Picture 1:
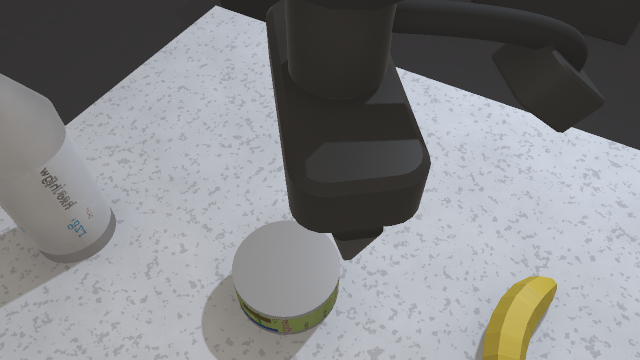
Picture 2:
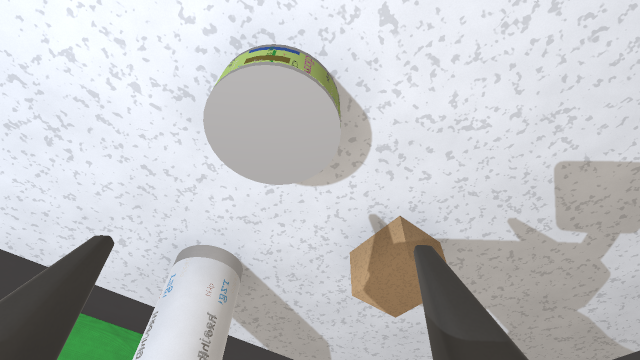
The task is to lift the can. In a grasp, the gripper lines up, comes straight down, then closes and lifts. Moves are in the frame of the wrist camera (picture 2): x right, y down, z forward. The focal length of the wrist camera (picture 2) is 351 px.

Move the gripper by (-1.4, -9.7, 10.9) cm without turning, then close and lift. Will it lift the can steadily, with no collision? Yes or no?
No

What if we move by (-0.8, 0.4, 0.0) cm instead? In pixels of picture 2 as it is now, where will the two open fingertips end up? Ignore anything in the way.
(85, 251) and (386, 260)

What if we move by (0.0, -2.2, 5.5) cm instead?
(182, 173) and (382, 179)

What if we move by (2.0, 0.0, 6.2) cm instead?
(229, 218) and (421, 224)

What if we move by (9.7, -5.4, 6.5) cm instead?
(385, 107) and (575, 112)

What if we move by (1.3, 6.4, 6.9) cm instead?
(219, 344) and (403, 350)

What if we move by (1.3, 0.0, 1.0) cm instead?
(167, 235) and (443, 243)
